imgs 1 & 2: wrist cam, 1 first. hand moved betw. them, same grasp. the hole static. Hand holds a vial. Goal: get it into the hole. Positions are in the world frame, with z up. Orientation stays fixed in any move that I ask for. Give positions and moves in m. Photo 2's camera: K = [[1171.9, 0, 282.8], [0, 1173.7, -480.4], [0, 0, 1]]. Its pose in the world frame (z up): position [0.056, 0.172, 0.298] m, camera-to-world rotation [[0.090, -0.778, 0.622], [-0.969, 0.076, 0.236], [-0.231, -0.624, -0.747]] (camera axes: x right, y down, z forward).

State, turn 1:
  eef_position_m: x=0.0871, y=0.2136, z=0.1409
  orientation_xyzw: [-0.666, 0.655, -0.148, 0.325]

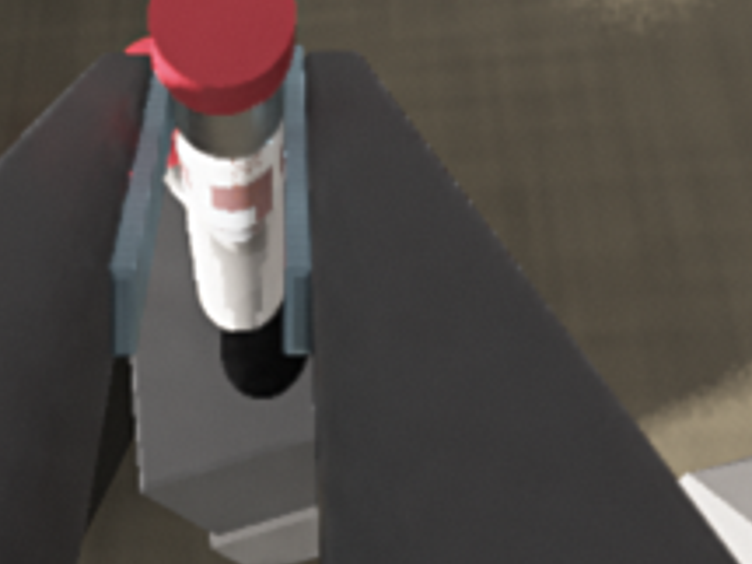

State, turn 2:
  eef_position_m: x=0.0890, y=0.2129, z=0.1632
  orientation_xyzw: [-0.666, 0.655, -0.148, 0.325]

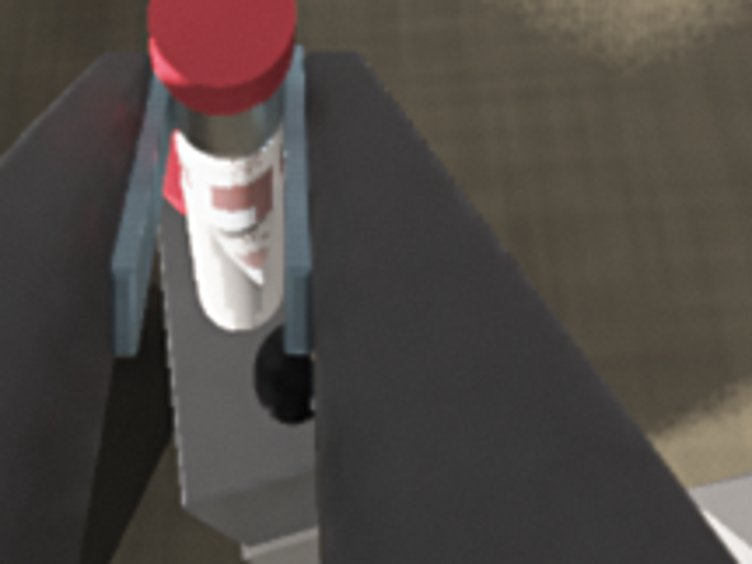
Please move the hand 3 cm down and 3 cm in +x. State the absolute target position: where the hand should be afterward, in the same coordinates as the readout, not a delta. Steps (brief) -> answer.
Now at x=0.0890, y=0.2129, z=0.1632
Move by x=0.0300, y=0.0000, z=-0.0300
x: 0.0890 + 0.0300 = 0.1190
y: 0.2129 + 0.0000 = 0.2129
z: 0.1632 - 0.0300 = 0.1332
So: x=0.1190, y=0.2129, z=0.1332
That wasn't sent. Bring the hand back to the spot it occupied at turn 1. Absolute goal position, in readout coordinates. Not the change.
x=0.0871, y=0.2136, z=0.1409
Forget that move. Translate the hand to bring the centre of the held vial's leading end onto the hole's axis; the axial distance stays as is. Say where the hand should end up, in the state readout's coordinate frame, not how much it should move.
x=0.0858, y=0.2135, z=0.1636
